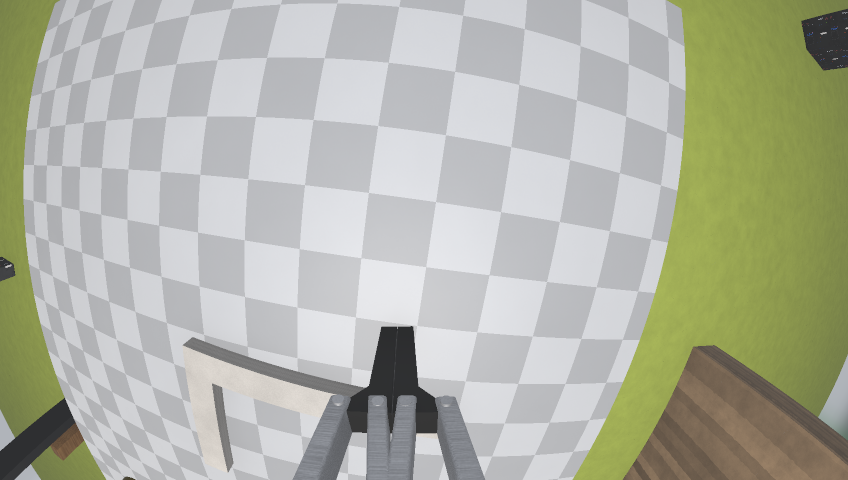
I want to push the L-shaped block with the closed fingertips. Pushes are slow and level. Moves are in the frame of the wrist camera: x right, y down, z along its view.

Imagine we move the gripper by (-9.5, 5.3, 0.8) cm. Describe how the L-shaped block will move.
It slides along with almost no turn.
